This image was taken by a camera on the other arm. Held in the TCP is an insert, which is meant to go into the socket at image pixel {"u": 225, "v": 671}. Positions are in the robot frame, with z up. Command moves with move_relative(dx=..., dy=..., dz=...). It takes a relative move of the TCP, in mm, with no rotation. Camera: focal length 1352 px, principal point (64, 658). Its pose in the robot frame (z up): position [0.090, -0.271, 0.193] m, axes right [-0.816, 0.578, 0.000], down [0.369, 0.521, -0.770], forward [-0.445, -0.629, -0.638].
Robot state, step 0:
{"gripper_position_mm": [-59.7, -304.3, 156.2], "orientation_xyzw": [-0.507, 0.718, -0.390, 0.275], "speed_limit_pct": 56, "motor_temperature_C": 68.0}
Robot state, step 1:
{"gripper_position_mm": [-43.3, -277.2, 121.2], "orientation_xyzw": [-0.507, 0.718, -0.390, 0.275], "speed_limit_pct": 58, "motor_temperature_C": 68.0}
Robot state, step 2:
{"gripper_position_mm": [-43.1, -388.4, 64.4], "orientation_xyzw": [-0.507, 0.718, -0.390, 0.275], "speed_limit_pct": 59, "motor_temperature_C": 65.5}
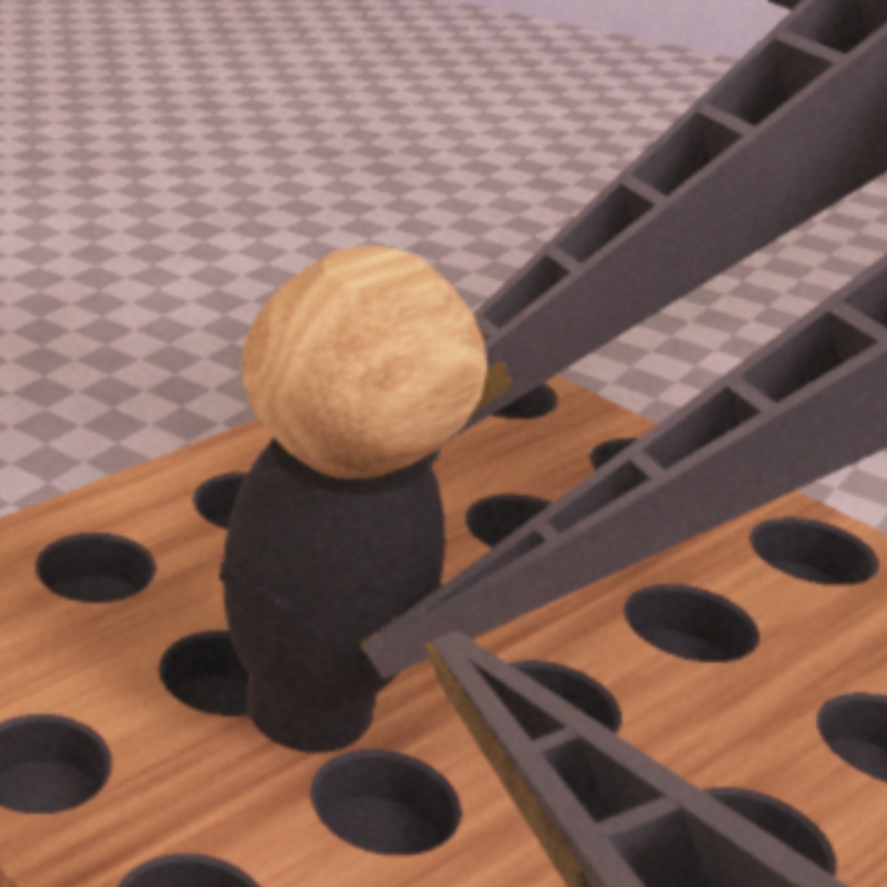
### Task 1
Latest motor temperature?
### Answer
65.5 C

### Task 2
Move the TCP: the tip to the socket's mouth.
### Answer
move_relative(dx=3.9, dy=-17.1, dz=-0.7)

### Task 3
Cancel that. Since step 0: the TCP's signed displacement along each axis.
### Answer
[16.6, -84.1, -91.8]
